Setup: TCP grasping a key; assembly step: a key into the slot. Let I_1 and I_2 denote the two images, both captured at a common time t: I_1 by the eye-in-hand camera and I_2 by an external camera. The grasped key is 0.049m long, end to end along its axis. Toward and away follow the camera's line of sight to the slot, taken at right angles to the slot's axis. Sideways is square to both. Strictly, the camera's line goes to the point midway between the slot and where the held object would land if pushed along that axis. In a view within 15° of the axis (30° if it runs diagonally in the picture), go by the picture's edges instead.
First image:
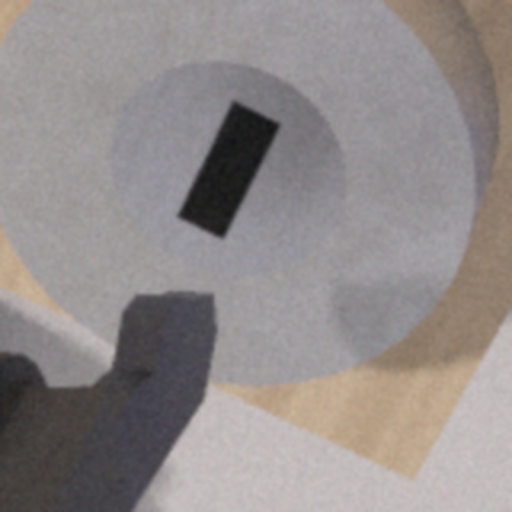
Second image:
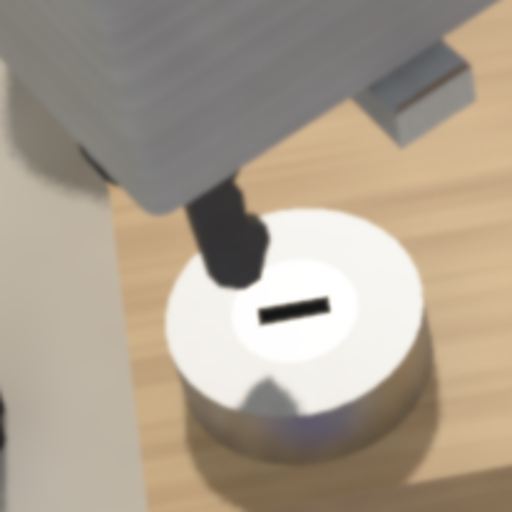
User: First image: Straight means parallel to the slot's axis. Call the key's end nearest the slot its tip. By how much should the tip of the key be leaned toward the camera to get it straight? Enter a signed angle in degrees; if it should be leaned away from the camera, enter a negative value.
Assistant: -2.3°
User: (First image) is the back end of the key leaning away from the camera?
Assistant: yes
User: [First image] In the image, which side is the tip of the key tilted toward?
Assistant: Right
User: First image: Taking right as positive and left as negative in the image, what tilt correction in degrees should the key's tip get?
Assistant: -3.5°
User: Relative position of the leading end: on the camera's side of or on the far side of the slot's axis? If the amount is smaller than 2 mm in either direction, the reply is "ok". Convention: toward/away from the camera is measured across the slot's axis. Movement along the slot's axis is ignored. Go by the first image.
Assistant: far side
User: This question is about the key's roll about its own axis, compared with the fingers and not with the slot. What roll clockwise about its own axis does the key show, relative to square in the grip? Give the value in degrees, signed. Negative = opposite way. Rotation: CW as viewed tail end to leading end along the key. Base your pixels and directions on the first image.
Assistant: 1.8
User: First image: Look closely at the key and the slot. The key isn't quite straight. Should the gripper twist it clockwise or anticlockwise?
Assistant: clockwise
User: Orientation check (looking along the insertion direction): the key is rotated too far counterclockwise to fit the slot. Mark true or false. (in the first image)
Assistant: True
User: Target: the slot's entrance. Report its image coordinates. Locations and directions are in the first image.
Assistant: x=228, y=170
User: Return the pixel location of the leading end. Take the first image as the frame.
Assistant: x=194, y=310
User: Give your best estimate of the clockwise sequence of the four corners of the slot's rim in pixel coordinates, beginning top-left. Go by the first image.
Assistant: x=233, y=99, x=281, y=123, x=224, y=239, x=176, y=216
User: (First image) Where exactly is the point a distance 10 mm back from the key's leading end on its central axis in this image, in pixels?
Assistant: x=135, y=395
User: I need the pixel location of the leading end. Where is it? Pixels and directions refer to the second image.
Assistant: x=248, y=280
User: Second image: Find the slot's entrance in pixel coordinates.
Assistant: x=294, y=311
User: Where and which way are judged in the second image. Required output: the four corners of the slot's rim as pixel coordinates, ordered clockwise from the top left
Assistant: x=254, y=307, x=330, y=293, x=333, y=314, x=257, y=328
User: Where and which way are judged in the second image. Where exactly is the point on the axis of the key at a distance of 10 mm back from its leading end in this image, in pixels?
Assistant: x=229, y=222
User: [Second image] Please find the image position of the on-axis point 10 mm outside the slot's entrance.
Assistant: x=280, y=258
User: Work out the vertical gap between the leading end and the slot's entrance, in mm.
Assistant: 9.8 mm
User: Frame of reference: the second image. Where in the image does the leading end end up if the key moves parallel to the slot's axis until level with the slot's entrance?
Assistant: x=262, y=331
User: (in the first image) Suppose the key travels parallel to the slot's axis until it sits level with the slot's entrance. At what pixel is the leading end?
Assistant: x=234, y=237
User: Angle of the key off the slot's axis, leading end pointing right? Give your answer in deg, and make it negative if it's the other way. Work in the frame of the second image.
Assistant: 1.8
